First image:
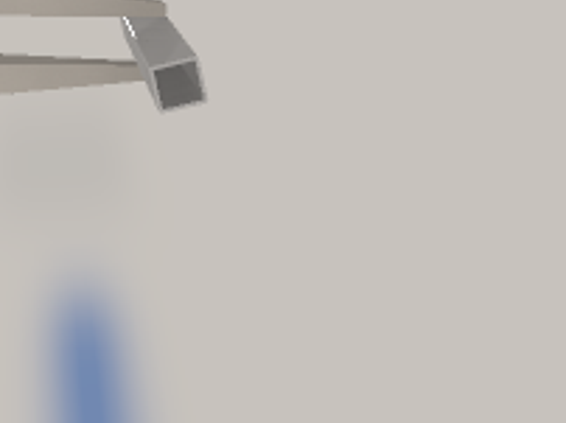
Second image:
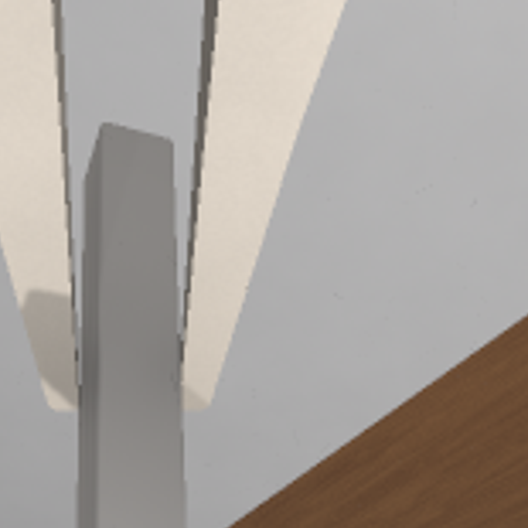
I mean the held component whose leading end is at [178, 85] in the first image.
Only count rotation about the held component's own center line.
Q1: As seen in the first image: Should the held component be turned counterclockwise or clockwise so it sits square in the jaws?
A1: Clockwise

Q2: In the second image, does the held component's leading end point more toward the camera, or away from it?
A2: Away

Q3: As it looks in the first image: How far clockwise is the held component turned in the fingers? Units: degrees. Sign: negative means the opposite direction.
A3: -16

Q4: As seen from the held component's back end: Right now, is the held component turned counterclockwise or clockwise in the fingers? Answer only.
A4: Clockwise

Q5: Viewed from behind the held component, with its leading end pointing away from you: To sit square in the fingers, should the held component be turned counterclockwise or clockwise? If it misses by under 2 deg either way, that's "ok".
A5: Counterclockwise
